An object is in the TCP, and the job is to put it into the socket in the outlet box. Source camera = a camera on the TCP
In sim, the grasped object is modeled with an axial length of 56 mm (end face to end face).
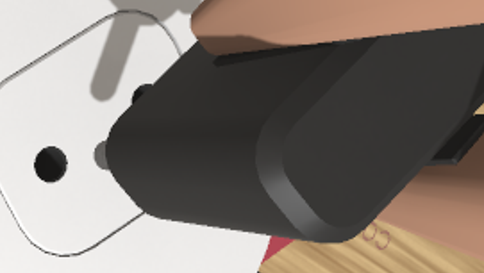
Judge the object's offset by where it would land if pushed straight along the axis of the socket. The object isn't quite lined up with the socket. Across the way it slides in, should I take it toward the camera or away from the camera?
toward
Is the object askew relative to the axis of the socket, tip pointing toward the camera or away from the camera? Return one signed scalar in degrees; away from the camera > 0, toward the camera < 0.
+4
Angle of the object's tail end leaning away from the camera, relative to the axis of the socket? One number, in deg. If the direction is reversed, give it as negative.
-4
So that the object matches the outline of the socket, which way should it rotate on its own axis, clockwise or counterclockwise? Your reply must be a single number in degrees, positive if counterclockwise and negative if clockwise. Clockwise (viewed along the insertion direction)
-12
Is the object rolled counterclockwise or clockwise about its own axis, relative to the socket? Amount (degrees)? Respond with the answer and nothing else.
Counterclockwise, 12°
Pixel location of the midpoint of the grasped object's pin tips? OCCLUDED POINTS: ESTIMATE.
(150, 111)
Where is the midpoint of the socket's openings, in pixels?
(99, 132)
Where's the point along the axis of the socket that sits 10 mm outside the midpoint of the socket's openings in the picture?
(132, 134)
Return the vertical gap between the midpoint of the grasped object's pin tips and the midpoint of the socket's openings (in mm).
10.3 mm
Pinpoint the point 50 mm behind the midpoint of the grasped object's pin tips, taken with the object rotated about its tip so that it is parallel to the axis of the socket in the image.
(389, 117)
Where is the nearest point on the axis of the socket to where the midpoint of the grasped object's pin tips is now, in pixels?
(133, 134)
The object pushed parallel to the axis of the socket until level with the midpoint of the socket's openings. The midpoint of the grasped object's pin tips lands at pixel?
(116, 110)
